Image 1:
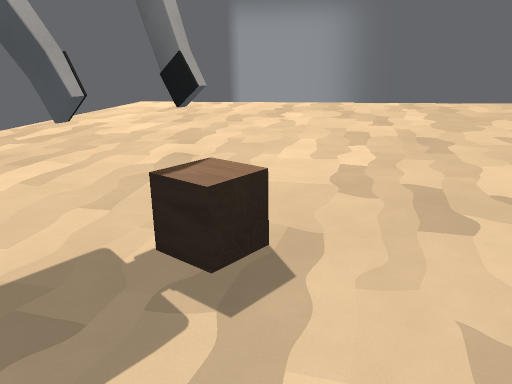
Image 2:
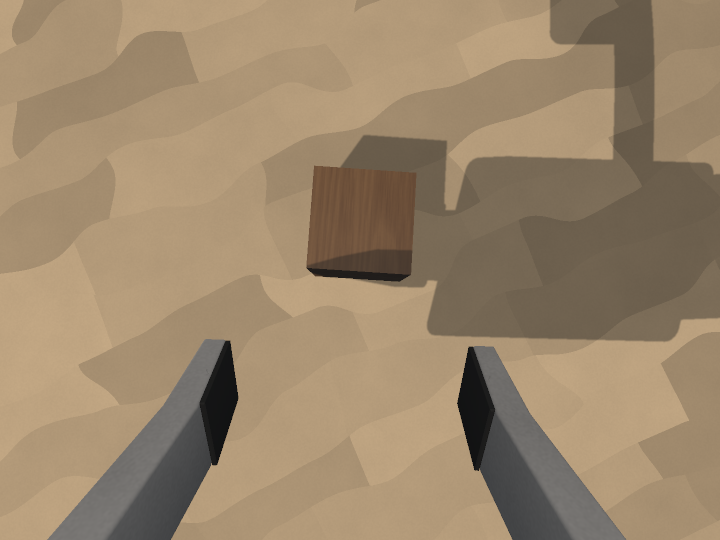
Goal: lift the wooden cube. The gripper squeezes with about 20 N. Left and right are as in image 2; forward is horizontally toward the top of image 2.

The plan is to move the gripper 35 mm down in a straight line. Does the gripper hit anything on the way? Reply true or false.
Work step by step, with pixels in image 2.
Path of the gripper's tip: [349, 372] to [349, 358]
Height above the table: 61 mm to 26 mm
Nothing is in the way.
Answer: false
